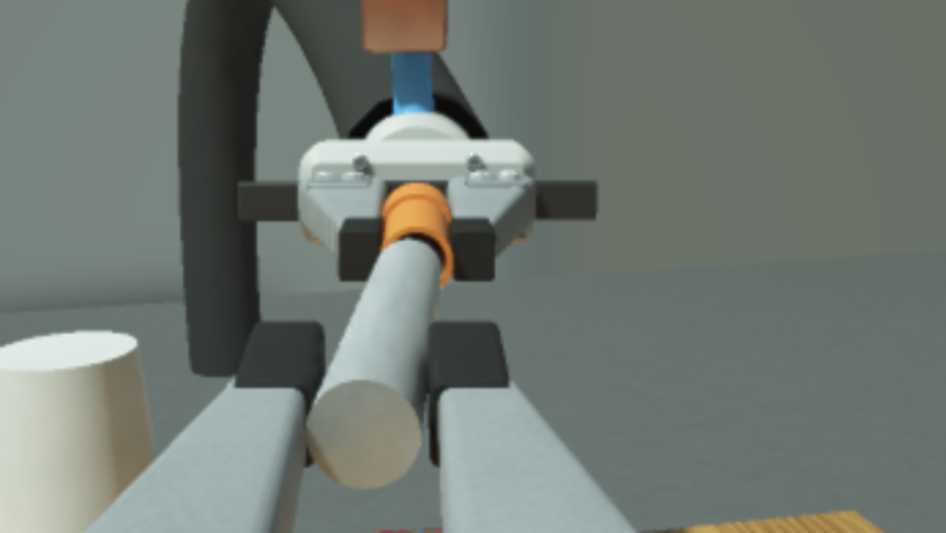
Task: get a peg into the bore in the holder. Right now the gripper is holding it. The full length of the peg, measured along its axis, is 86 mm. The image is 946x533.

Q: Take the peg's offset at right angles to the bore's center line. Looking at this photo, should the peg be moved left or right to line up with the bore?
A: It should be moved right.
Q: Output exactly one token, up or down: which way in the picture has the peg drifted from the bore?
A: up
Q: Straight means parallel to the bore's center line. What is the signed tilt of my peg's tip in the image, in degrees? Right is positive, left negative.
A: 3°
